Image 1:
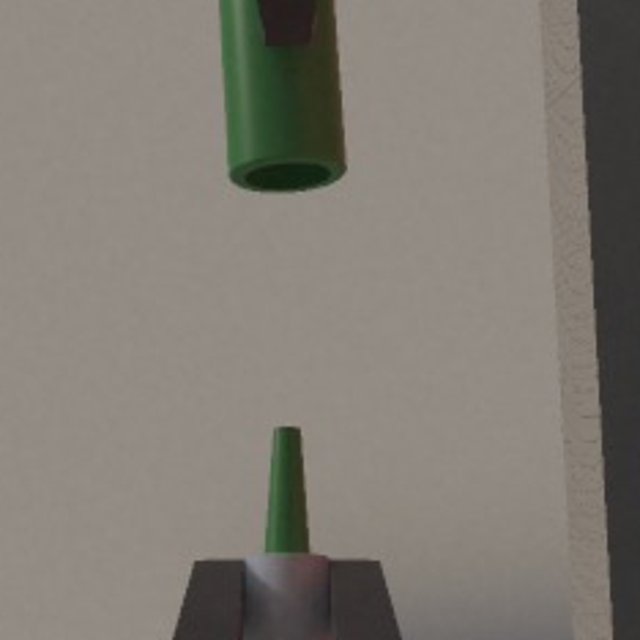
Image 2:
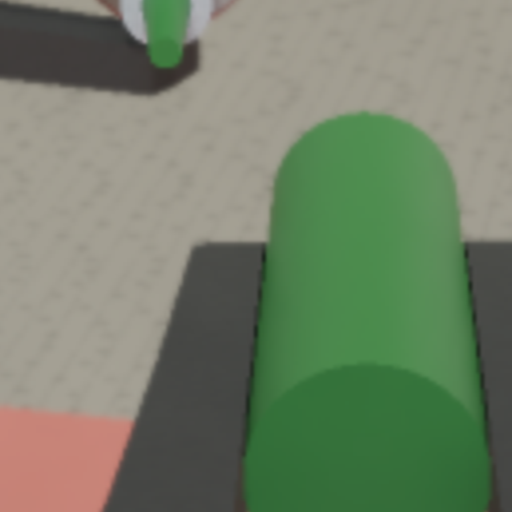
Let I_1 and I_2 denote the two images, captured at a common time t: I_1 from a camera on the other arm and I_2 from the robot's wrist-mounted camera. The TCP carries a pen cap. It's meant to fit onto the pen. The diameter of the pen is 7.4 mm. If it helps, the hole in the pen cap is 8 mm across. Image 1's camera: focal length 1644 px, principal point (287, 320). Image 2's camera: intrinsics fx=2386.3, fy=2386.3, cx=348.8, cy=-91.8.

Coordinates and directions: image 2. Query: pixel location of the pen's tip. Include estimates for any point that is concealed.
(165, 53)
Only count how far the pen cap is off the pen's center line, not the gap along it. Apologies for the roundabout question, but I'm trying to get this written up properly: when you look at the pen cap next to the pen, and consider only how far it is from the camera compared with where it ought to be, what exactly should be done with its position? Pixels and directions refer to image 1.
Move it closer to the camera
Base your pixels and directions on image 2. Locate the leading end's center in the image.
(364, 199)
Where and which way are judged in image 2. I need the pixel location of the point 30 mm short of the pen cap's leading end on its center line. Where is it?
(366, 417)
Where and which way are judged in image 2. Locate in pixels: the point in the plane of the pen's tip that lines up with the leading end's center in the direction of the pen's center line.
(336, 48)
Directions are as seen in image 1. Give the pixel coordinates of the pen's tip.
(287, 429)
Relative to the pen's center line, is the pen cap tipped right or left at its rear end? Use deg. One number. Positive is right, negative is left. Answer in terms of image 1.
-4
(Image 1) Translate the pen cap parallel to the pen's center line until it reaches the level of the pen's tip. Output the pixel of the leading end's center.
(287, 459)
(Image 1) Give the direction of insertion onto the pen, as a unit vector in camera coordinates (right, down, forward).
[0.00, 0.96, -0.28]
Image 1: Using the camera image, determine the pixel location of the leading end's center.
(287, 176)
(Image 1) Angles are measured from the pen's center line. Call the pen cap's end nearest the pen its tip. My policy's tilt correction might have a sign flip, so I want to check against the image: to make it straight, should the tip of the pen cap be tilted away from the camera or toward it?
The tip should be tilted toward the camera.
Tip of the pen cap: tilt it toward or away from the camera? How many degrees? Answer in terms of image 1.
Toward, 4°
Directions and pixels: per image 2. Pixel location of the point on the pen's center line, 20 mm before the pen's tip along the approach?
(163, 163)
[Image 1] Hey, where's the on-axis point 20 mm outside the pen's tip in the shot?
(287, 195)
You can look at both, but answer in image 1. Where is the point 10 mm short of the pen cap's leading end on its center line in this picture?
(281, 73)
